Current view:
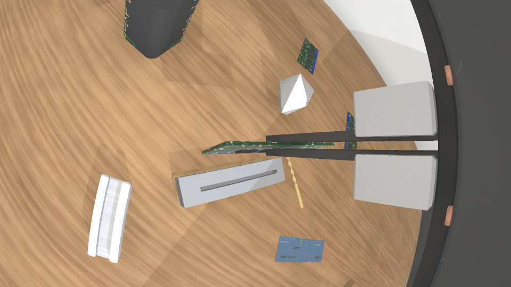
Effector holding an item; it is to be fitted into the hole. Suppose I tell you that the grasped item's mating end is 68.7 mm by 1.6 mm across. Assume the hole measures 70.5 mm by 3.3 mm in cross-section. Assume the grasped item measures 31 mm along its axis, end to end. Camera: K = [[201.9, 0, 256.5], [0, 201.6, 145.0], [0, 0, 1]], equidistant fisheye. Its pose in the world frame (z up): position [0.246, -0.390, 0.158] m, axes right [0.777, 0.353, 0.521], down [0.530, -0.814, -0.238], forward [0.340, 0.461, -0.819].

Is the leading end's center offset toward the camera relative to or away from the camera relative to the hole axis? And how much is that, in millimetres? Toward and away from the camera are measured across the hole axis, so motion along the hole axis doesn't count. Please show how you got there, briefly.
Leading end at (257, 151), hole at (242, 179)
Gap along the axis ≈ 40.9 mm
Pushed straight in, it lands at (228, 158)
Its miss has a component of 11.6 px toward the camera
Scale that way ≈ 1.14 px/mm
Offset = 11.6 / 1.14 = 10.2 mm
Answer: toward, 10.2 mm
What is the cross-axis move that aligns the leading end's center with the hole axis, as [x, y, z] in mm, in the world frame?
[18.5, -8.7, -1.7]
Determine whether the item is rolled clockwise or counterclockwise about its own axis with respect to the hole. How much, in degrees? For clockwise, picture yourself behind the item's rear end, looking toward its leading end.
clockwise, 7 degrees
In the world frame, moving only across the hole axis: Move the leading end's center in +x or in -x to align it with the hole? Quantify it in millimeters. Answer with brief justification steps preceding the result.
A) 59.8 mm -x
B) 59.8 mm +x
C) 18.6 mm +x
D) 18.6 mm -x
Move down in the image ≈ 17.9 mm, along [0.57, -0.81, -0.09]
Move away from the camera ≈ 10.2 mm, along [0.82, 0.58, -0.01]
x: 17.9 × 0.57 + 10.2 × 0.82 = 18.6 mm
Answer: C
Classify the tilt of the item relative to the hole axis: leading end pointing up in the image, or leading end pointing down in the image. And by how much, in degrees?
0 degrees
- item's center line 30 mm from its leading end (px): (291, 143)
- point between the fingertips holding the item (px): (277, 145)
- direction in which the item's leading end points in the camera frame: [-0.54, 0.15, 0.83]
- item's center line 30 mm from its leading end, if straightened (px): (291, 143)
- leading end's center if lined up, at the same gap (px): (274, 179)
